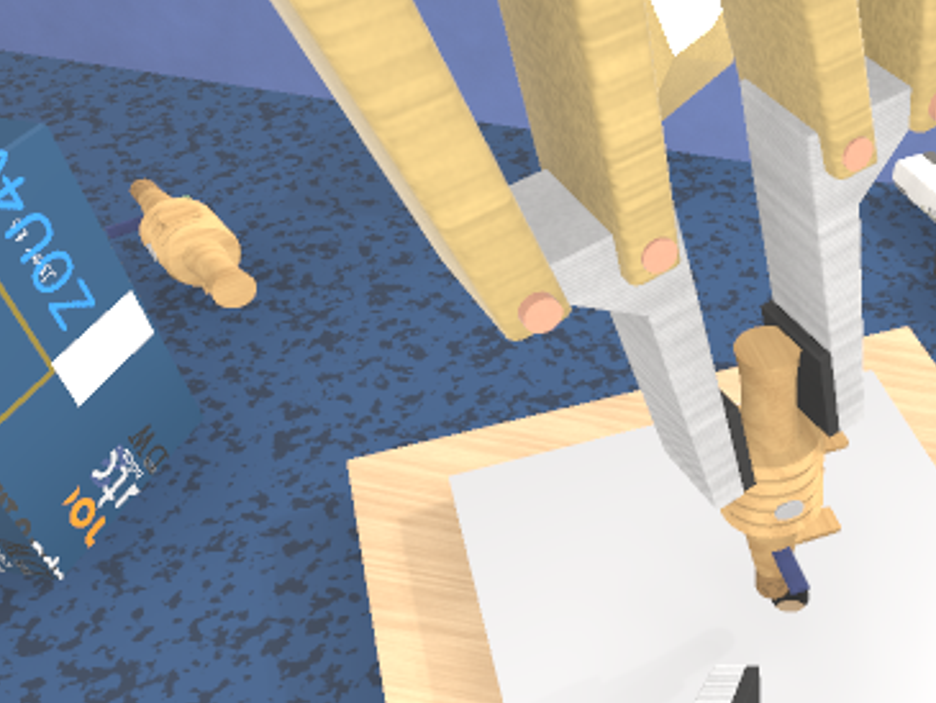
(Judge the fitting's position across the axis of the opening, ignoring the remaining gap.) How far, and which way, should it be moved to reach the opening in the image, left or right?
3.4 mm right
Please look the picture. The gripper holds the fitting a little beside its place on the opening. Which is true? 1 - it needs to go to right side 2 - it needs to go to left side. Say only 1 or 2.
1
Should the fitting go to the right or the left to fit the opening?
It should go to the right.
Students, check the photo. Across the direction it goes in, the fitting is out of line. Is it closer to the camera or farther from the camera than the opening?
Closer
